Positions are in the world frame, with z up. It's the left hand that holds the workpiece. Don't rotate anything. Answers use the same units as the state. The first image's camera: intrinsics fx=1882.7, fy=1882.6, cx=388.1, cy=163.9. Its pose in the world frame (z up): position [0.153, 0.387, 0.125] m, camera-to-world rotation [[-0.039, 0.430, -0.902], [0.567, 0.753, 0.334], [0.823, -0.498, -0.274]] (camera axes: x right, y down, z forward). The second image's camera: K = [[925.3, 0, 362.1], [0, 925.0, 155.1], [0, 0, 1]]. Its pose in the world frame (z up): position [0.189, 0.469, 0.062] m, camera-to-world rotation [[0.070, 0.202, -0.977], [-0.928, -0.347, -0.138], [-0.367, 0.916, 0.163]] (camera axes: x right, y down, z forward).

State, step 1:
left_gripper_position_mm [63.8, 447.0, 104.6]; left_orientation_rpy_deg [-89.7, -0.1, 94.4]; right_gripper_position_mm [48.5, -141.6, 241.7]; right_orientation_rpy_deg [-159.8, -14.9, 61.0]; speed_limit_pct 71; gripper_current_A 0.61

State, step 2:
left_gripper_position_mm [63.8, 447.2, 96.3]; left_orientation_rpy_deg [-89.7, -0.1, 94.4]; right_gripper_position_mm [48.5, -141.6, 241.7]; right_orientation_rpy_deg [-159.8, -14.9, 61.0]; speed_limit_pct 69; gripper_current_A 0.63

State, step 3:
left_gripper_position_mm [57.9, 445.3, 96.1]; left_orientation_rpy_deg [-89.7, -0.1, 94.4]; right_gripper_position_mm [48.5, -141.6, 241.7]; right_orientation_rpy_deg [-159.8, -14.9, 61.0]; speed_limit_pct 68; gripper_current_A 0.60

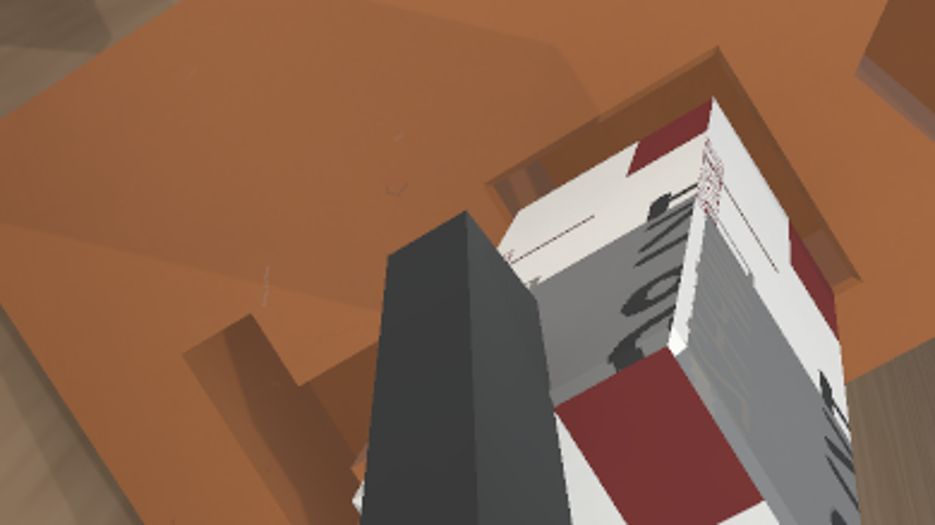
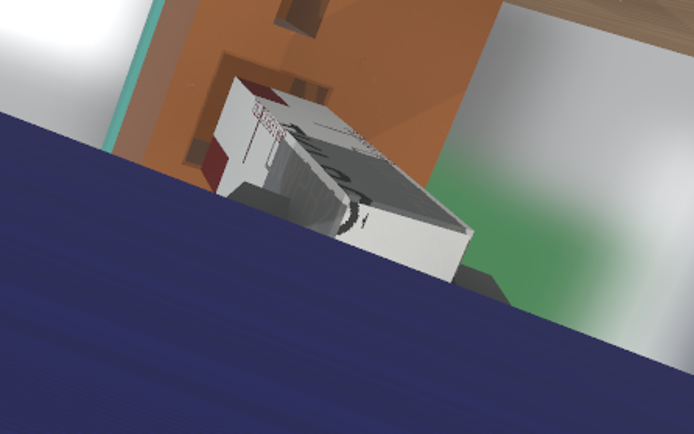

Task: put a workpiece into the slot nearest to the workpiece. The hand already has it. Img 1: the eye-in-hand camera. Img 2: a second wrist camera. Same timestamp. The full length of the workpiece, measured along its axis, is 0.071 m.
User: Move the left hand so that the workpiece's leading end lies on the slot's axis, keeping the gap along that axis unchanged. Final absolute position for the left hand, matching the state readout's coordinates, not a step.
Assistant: [57.8, 445.0, 95.4]
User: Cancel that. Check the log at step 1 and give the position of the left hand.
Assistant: [63.8, 447.0, 104.6]
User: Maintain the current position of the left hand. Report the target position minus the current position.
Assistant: [0.0, 0.0, 0.0]
